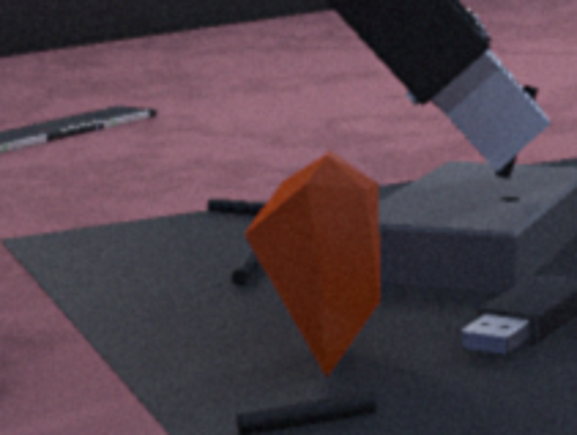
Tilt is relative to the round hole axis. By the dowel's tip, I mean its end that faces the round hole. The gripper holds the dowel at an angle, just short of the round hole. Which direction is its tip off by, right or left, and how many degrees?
Left, 18 degrees
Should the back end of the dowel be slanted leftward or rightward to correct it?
It should be slanted leftward.
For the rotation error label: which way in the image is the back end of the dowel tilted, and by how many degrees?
Right, 18°
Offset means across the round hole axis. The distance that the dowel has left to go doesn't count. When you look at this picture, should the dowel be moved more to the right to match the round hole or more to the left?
right
